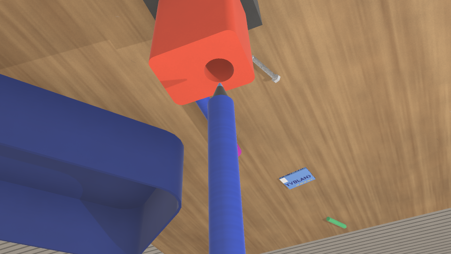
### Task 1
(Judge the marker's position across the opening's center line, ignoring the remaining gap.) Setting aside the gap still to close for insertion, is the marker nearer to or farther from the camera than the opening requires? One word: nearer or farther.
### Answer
farther
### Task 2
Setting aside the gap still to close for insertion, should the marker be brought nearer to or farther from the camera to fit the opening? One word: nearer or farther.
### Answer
nearer
